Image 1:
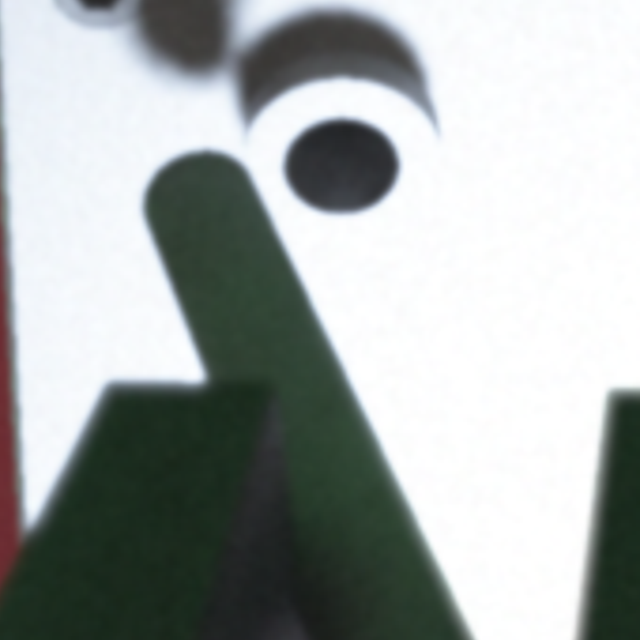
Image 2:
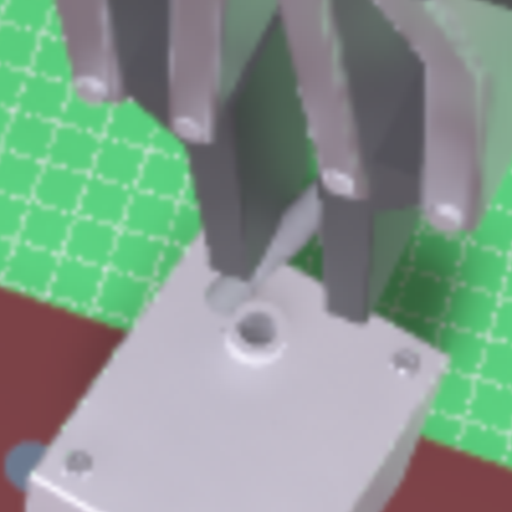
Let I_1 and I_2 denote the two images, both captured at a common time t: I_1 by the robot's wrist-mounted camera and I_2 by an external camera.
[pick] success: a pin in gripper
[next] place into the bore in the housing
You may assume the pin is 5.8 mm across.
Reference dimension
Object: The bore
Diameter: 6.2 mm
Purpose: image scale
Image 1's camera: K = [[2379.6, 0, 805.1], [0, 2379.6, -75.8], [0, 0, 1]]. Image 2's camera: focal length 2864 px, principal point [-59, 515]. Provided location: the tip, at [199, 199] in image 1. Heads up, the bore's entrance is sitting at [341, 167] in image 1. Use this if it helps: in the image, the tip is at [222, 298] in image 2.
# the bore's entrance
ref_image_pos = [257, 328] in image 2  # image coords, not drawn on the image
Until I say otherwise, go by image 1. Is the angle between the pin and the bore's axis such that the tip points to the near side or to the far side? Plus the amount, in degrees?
far side, 6°
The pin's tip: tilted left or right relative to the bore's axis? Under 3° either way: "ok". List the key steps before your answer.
Tip at [199, 199]
30 mm back along its center line: [348, 542]
If it were straight, that would be at [139, 618]
The difference has a component of 201.3 px right
At about 26.09 px/mm, that's 201.3 / 26.09 = 7.7 mm
Its back end leans asin(7.7 / 30) = 15° that way, so its tip points left
Final answer: left
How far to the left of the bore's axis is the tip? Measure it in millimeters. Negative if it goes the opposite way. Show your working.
Tip at [199, 199], bore at [341, 167]
Gap along the axis ≈ 3.1 mm
Pushed straight in, it lands at [203, 167]
Its miss has a component of 137.6 px left
Scale that way ≈ 19.86 px/mm
Offset = 137.6 / 19.86 = 6.9 mm
Final answer: 6.9
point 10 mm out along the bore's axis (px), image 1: [336, 277]
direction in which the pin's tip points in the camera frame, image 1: [-0.41, -0.35, 0.84]
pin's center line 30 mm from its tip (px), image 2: [294, 226]
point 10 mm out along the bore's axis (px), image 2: [264, 300]
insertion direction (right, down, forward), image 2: [-0.01, 0.38, 0.93]
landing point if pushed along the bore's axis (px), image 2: [220, 307]
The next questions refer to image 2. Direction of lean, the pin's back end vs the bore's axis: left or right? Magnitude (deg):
right, 16°
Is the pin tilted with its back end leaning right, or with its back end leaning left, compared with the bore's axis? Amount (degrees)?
right, 16°
